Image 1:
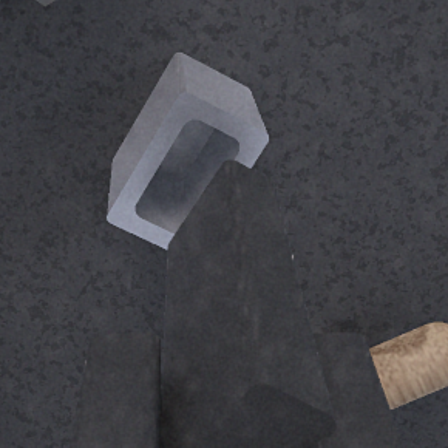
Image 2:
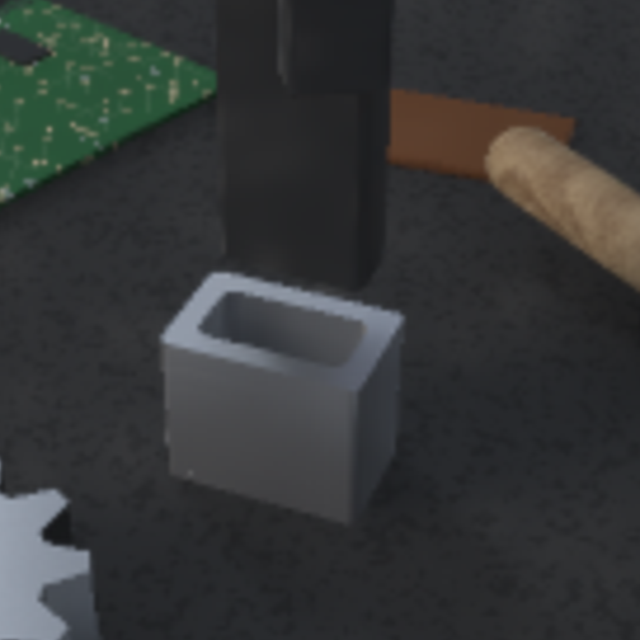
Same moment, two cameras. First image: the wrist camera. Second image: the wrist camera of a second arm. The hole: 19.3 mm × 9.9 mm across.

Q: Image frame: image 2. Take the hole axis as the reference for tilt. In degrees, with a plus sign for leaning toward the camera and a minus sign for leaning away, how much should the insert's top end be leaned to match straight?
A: -2.9°
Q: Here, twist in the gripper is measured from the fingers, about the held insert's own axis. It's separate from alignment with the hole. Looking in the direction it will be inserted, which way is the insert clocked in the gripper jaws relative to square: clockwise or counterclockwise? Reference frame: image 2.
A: Clockwise
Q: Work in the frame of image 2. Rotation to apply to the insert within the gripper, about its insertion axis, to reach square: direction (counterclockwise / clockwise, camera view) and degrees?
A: counterclockwise, 30.9°
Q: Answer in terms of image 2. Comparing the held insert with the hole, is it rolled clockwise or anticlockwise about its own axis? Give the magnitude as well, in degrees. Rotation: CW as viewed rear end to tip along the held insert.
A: clockwise, 1.3°
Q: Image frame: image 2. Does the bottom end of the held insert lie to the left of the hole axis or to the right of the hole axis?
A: right
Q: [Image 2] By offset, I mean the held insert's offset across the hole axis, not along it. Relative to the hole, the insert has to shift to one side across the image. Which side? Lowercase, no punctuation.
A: left
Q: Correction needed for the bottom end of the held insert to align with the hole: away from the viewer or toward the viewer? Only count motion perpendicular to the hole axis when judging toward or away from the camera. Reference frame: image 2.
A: toward
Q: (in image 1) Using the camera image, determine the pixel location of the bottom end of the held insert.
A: (220, 218)
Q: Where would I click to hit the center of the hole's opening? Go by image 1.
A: (186, 178)
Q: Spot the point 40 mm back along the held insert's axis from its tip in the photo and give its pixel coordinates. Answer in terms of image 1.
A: (239, 417)
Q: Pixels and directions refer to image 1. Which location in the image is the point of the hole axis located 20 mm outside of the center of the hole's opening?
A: (194, 246)
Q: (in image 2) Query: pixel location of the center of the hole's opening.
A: (282, 327)
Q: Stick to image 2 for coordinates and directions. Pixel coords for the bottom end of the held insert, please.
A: (302, 253)
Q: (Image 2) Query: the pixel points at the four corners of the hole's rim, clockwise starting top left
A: (226, 288), (372, 323), (343, 369), (192, 332)
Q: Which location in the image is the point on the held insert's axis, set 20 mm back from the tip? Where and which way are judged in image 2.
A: (303, 112)
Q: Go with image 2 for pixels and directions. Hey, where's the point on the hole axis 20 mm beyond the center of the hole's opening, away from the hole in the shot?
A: (281, 186)
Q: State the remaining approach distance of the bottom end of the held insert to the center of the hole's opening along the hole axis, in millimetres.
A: 7 mm
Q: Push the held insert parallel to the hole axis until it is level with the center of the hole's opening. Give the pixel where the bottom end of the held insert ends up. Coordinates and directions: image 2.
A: (302, 303)
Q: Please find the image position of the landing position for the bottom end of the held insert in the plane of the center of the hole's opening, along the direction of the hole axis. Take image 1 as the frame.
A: (216, 195)
